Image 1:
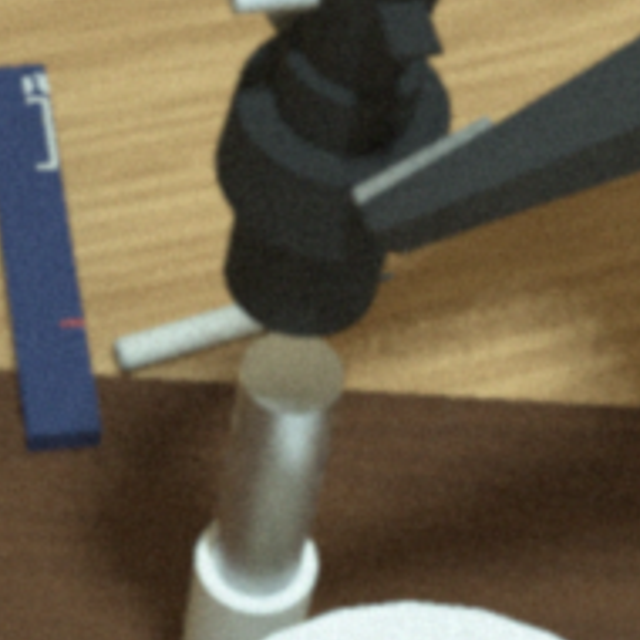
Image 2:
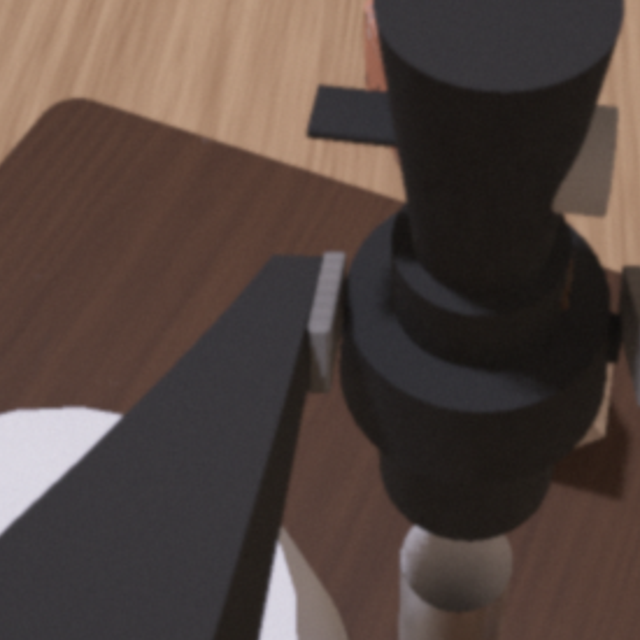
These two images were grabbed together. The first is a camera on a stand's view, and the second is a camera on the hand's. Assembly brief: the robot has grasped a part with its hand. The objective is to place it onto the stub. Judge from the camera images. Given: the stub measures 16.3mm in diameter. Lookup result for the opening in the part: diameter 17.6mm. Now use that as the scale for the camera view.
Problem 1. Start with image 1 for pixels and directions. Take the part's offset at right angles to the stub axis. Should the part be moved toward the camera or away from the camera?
away from the camera
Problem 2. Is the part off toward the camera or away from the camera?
toward the camera
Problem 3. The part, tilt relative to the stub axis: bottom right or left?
Left
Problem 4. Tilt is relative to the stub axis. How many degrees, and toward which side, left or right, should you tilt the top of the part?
2 degrees, left
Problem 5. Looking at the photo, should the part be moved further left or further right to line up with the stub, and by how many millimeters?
Further right, 1.6 mm
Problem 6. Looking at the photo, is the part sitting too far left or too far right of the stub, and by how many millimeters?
Too far left, 1.6 mm
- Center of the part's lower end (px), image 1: (299, 277)
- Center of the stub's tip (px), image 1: (292, 372)
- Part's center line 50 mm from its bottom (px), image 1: (358, 43)
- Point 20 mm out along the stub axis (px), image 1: (307, 296)
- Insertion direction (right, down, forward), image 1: [-0.03, 0.55, 0.83]
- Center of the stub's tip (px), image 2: (456, 559)
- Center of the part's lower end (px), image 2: (466, 460)
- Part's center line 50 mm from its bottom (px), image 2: (482, 232)
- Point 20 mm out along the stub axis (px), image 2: (463, 492)
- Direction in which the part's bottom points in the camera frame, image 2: [-0.01, 0.63, 0.78]
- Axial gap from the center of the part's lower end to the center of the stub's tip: 25.2 mm
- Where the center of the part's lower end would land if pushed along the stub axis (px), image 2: (457, 548)
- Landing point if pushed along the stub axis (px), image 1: (281, 374)
